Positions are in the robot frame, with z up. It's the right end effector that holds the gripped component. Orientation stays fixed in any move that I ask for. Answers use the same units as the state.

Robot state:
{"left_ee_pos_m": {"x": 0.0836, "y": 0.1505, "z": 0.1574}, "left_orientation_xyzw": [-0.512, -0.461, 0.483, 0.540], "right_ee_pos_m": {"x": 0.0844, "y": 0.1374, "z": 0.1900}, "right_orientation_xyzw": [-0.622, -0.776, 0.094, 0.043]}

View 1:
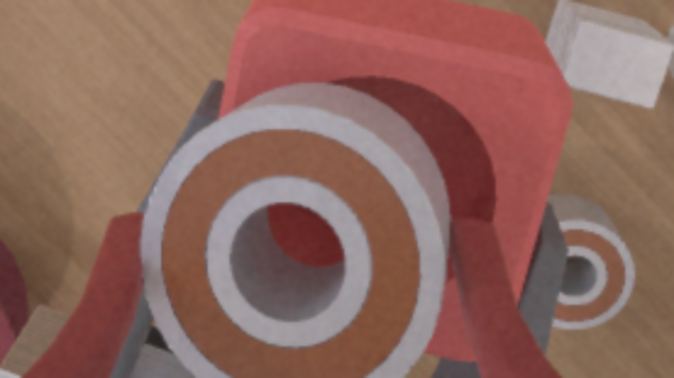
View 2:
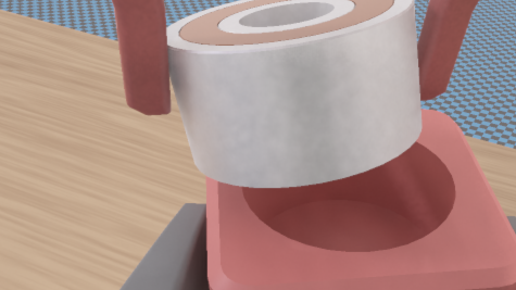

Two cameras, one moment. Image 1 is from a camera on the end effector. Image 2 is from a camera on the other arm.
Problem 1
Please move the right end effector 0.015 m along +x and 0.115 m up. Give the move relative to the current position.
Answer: {"x": 0.0150, "y": 0.0000, "z": 0.1150}
